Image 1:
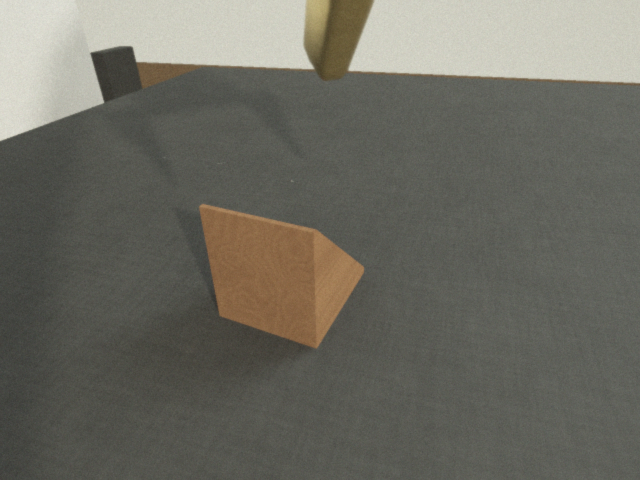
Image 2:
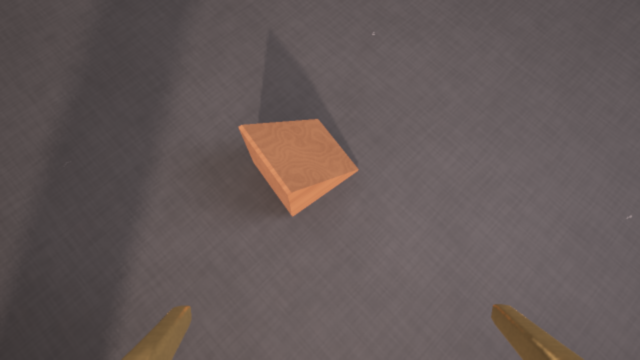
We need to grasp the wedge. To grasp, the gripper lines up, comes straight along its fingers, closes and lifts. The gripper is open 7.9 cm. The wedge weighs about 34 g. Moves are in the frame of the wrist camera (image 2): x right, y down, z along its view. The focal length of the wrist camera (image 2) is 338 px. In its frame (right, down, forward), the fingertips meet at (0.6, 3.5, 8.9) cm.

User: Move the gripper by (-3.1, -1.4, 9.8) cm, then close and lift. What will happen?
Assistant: The fingers miss it, and close on air.

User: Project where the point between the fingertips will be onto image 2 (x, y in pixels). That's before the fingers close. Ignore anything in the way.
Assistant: (275, 218)

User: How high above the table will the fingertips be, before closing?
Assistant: 1.4 cm
